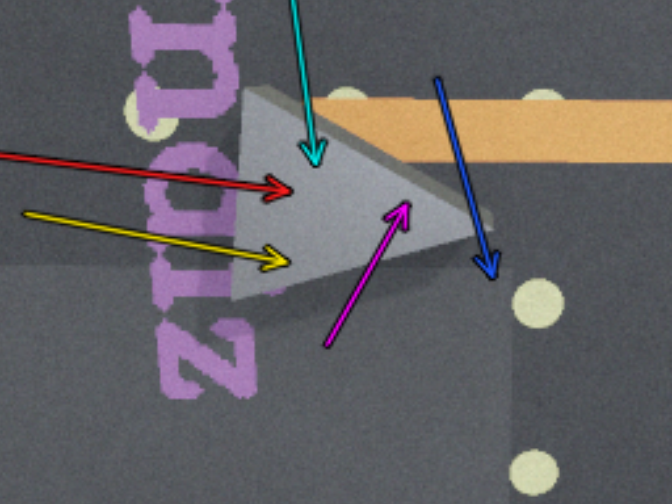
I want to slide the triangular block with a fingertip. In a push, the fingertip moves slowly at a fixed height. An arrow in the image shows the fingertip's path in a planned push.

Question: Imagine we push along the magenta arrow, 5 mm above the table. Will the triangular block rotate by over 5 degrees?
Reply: Yes.

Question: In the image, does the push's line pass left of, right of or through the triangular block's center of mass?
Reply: Right of it

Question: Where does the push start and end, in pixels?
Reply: From [327, 345] to [406, 205]
